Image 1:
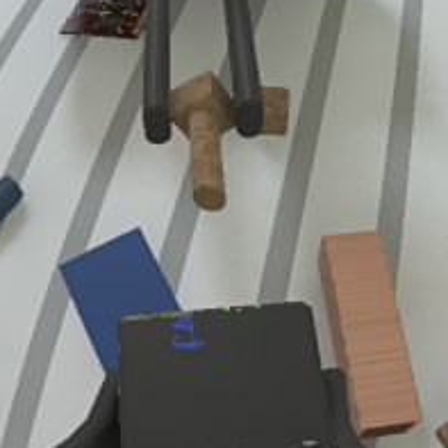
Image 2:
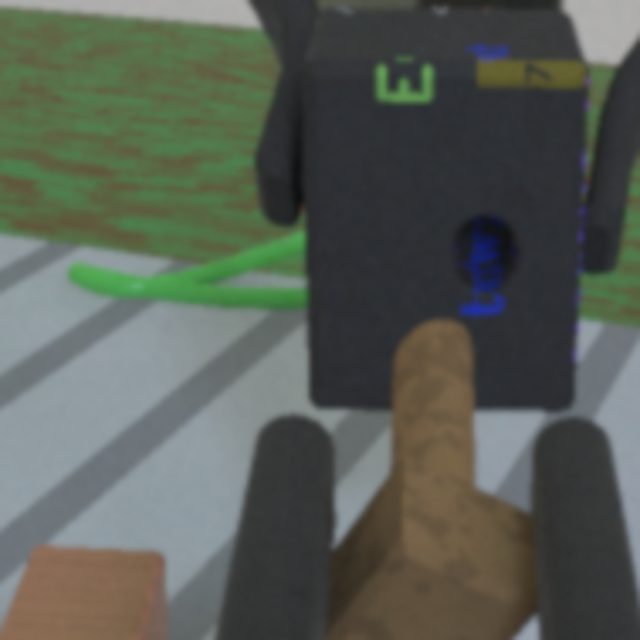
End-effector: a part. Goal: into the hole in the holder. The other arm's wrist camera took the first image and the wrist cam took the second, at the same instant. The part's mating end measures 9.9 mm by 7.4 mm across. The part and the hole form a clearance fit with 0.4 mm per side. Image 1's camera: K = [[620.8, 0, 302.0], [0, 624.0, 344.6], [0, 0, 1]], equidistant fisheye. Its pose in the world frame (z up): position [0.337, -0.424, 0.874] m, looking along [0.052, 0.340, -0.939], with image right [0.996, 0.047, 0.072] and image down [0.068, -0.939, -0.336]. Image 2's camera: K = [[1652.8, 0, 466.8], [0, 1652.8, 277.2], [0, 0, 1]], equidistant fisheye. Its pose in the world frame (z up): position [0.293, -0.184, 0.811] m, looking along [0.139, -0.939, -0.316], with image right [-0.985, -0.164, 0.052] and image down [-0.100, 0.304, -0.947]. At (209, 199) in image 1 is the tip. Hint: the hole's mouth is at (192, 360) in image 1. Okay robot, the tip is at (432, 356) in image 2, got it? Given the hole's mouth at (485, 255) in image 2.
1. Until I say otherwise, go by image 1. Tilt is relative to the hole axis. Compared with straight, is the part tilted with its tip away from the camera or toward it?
It's tilted with its tip toward the camera.

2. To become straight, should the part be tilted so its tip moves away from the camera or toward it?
It should be tilted so its tip moves away from the camera.

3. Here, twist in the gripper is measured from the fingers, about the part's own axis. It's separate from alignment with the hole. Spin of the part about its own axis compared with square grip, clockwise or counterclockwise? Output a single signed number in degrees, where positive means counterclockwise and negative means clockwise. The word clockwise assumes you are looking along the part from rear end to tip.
-31

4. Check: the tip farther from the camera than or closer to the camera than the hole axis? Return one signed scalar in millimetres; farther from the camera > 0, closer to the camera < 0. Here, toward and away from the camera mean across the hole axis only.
-4.3

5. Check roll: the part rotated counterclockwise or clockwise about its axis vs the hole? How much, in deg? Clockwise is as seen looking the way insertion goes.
clockwise, 31°

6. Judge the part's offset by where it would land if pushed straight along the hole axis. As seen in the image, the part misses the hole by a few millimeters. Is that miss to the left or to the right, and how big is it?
To the right, 6.5 mm

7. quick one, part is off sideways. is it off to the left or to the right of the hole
to the right
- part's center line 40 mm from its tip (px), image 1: (202, 100)
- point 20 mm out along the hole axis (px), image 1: (187, 279)
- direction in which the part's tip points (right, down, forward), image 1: [0.16, 0.85, -0.50]
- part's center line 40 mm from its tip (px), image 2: (432, 608)
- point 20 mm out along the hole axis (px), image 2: (489, 319)
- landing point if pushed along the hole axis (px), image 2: (434, 223)
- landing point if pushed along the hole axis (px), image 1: (222, 350)

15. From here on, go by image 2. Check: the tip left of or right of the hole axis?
left

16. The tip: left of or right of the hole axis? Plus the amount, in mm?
left, 6.4 mm

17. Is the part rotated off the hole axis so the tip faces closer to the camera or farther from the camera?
closer
